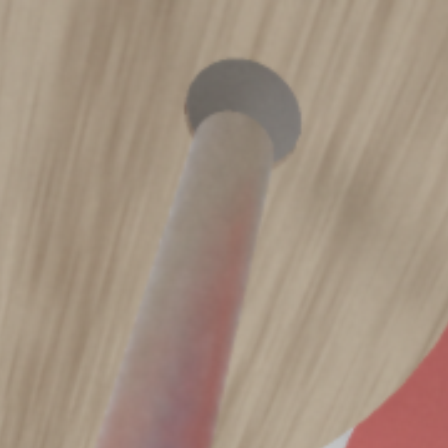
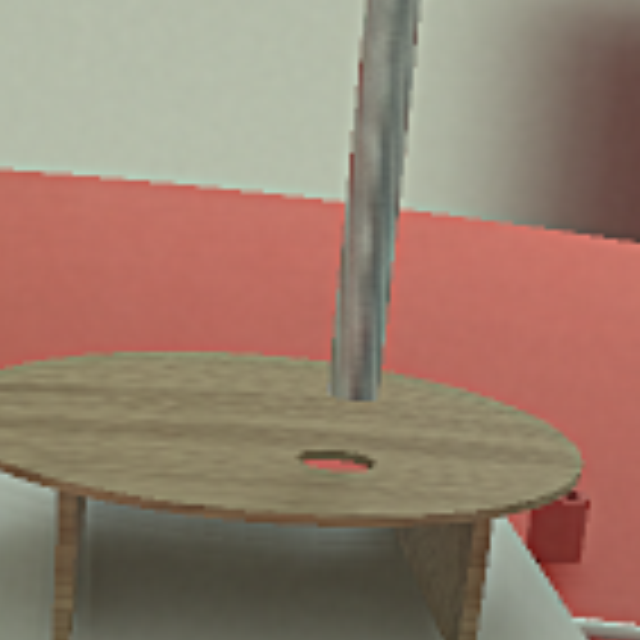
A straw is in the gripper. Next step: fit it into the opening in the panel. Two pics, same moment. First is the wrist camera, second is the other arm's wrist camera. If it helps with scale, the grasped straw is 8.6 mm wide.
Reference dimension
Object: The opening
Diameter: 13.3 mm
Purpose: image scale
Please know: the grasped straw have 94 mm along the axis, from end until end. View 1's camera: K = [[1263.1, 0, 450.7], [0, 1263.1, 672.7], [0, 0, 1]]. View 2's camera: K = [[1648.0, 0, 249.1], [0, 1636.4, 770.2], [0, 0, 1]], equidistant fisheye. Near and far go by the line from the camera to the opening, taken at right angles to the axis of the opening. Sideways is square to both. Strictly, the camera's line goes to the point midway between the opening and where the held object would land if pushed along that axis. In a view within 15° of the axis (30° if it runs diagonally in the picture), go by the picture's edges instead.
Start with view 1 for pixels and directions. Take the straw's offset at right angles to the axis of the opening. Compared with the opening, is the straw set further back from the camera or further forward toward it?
Further forward

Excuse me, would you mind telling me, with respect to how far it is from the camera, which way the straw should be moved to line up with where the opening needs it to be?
Farther from the camera

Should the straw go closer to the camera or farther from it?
Farther
